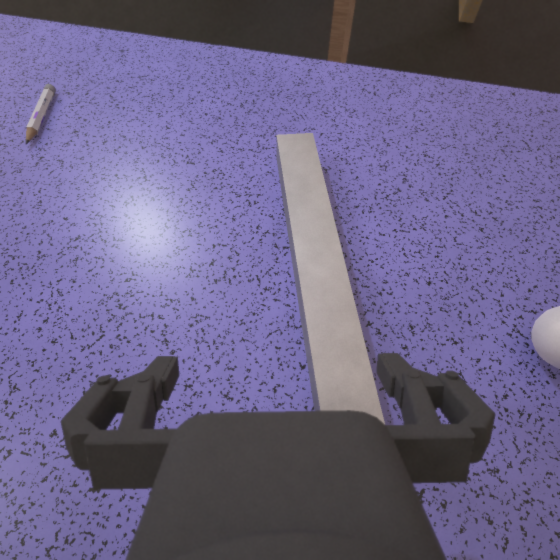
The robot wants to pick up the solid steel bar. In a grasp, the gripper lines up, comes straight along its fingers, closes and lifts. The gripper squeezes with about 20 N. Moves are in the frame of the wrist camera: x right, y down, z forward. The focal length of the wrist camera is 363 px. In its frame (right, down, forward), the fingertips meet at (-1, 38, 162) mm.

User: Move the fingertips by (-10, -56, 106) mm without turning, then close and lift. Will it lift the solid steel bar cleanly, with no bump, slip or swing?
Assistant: No

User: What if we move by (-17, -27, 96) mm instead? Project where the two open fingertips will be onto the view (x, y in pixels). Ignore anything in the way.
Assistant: (193, 294) and (317, 293)

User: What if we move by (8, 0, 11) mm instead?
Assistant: (202, 360) and (387, 357)

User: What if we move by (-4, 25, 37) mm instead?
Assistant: (190, 395) and (351, 392)

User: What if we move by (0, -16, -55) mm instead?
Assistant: (126, 354) and (426, 350)

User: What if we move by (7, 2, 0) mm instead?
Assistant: (195, 370) and (392, 367)

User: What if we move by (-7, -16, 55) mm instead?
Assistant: (193, 316) and (340, 315)

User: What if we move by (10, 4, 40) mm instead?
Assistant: (217, 355) and (376, 353)

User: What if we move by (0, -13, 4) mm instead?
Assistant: (181, 336) and (374, 333)
